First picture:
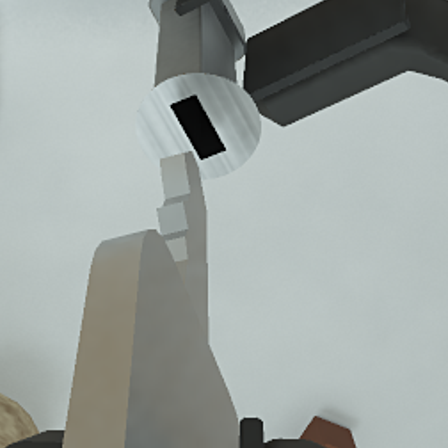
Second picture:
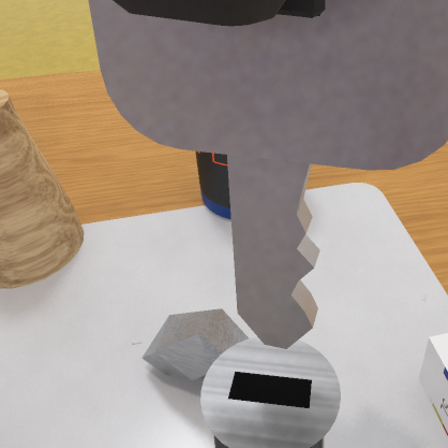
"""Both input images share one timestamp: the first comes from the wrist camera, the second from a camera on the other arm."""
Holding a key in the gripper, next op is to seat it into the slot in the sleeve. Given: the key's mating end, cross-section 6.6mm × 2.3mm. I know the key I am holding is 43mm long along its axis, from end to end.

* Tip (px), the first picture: [183, 162]
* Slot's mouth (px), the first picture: [198, 127]
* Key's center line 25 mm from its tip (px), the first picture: [178, 422]
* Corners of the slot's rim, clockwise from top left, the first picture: [169, 104], [195, 93], [226, 149], [200, 160]
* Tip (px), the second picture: [278, 336]
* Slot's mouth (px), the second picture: [270, 389]
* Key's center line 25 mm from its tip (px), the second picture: [273, 57]
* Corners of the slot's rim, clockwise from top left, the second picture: [235, 371], [311, 380], [309, 408], [227, 399]
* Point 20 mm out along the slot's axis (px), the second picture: [264, 199]
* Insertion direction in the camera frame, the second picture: [0.02, 0.91, 0.42]
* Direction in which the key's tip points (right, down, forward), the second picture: [0.02, 0.91, 0.42]
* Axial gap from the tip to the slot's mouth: 5.3 mm
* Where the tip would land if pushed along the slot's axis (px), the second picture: [279, 379]
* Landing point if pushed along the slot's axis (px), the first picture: [184, 126]
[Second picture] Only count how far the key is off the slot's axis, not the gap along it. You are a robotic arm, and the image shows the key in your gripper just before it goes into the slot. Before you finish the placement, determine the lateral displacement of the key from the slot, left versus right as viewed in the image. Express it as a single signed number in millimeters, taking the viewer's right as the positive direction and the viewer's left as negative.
+0.9 mm
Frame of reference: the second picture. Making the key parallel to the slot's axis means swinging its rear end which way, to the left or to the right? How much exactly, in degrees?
0°
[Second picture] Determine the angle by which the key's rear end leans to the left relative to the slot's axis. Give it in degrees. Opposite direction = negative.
0
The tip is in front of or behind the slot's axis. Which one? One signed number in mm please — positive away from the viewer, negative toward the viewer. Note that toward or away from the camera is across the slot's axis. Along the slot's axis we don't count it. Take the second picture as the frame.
1.1
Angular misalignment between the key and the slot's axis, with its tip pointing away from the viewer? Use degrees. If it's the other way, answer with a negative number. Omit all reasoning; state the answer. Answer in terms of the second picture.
0
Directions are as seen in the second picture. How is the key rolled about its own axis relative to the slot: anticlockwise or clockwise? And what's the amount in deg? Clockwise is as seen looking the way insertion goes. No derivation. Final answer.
Clockwise, 8°
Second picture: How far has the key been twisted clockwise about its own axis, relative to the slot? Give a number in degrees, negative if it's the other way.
8
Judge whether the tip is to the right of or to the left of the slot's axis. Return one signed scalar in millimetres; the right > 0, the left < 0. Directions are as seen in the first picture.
-1.4
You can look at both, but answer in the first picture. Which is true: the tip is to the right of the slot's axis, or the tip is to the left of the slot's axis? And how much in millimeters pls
Left, 1.4 mm
